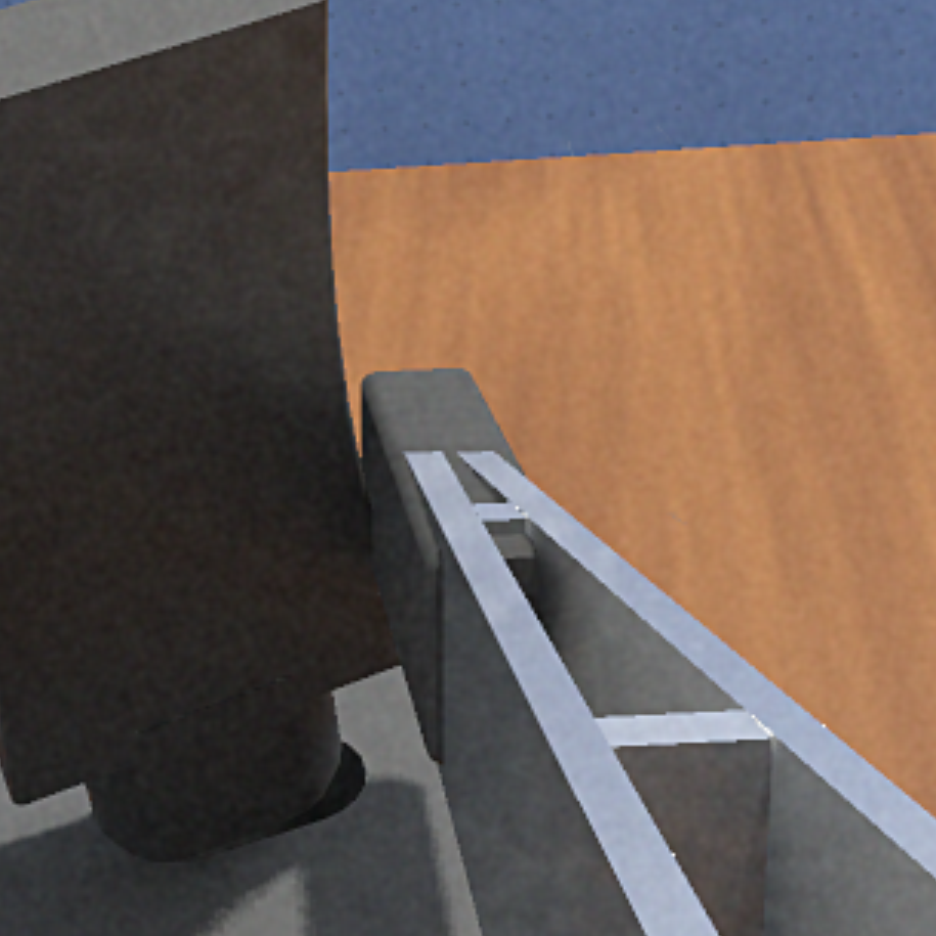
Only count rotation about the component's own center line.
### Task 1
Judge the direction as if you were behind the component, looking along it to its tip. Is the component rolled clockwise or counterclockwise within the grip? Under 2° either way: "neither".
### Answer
Counterclockwise

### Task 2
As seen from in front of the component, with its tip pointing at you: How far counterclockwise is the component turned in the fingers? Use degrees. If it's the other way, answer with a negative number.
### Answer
-16

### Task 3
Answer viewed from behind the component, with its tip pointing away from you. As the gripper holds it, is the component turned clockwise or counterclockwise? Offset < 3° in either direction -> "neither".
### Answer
Counterclockwise

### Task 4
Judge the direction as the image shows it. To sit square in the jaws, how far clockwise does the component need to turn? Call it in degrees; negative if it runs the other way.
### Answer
16
